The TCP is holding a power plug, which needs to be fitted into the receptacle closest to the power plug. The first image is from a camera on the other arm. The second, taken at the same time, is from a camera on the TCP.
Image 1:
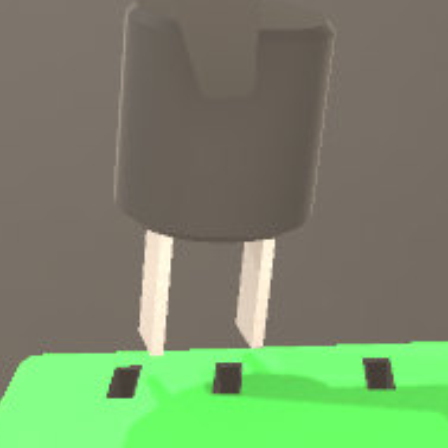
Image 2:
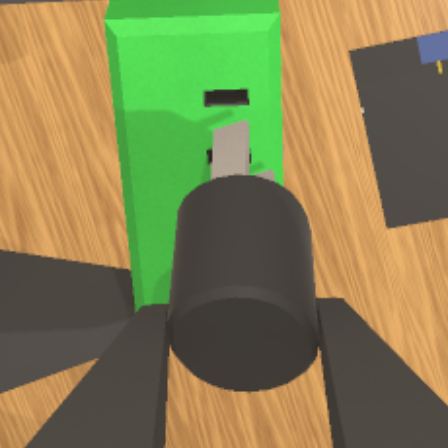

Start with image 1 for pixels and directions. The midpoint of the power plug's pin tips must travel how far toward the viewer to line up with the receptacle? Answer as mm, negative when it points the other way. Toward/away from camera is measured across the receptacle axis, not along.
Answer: 2.7
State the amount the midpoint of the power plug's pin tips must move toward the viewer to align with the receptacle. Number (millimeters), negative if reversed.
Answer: 2.7
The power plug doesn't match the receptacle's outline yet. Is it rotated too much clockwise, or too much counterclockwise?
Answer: It's rotated too much counterclockwise.
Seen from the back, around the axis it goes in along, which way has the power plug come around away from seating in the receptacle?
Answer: Counterclockwise
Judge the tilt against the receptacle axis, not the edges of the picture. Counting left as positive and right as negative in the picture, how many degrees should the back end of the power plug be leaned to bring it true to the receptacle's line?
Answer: 8.1°
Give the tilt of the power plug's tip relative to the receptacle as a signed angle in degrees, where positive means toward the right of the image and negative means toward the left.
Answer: -8.1°
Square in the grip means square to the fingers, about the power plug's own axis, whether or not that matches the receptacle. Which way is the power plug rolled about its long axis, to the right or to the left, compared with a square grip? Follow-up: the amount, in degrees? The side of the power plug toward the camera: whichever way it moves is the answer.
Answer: right, 20.6 deg
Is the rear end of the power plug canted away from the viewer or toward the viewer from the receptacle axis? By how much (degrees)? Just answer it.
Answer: toward, 3.0 deg
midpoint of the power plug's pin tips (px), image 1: [200, 341]
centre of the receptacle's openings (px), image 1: [176, 379]
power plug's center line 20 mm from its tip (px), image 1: [214, 191]
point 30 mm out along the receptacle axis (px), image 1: [159, 144]
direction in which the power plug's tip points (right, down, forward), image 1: [-0.11, 0.94, 0.32]
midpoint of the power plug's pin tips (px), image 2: [244, 151]
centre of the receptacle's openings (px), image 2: [227, 127]
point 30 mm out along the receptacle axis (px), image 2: [228, 230]
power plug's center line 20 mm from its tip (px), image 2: [243, 232]
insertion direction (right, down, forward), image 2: [0.01, -0.42, 0.91]
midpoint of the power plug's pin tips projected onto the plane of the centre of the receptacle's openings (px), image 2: [244, 140]
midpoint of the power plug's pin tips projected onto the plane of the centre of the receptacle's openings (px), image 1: [202, 367]
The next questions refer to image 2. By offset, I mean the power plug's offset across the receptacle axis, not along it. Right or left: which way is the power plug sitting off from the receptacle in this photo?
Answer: right
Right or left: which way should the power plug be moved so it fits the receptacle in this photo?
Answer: left
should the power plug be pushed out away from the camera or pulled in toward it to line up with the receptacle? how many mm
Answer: pulled in toward the camera, 2.9 mm
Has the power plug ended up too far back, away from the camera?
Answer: Yes
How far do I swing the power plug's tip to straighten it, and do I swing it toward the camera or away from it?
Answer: 8.4°, away from the camera
